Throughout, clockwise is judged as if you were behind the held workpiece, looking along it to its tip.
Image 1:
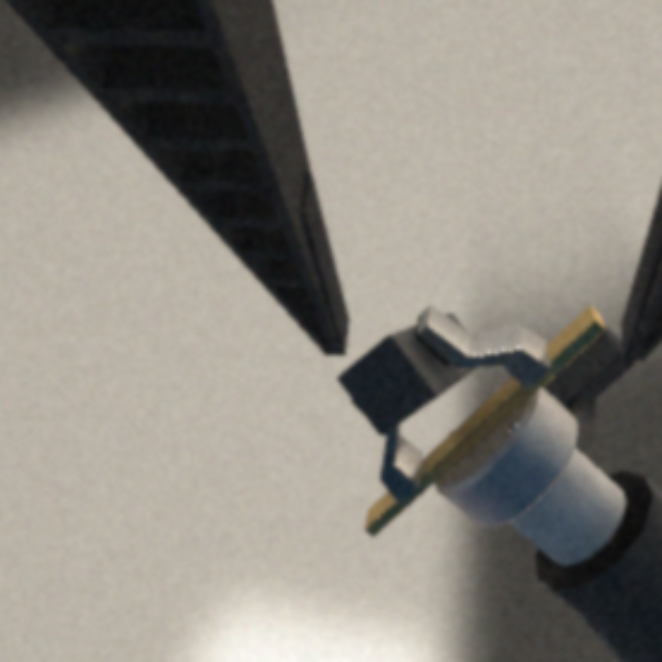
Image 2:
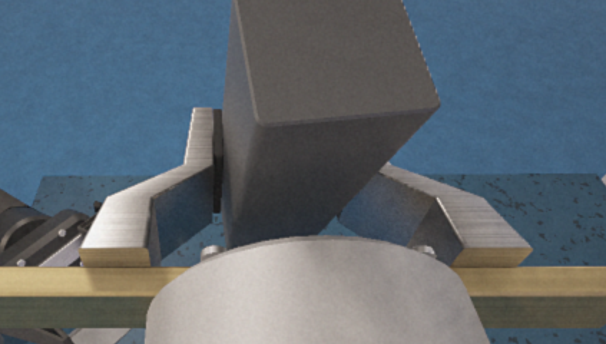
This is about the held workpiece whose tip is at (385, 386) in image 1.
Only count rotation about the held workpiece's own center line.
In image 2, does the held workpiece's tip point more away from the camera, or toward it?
Away
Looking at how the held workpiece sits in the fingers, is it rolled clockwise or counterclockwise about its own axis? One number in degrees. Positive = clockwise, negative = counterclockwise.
-6
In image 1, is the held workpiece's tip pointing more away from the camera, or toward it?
Toward
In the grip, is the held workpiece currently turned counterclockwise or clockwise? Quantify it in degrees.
Counterclockwise, 6°
